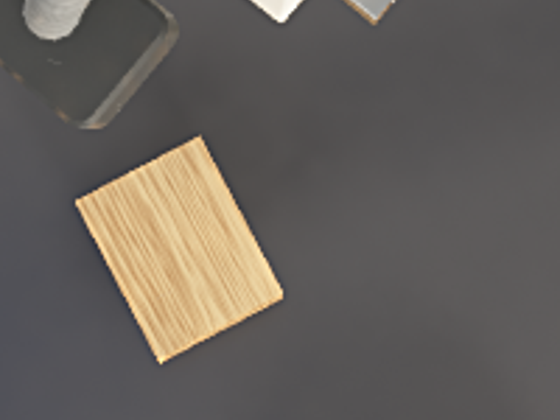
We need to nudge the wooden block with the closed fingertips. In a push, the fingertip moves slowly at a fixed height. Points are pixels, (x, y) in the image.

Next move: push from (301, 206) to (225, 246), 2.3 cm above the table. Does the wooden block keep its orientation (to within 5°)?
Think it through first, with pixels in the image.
In the image, it goes mostly left.
The center of mass is at (180, 250).
The push's line passes below the center of mass.
Pushing left, below the center of mass, turns it clockwise.
Answer: No.
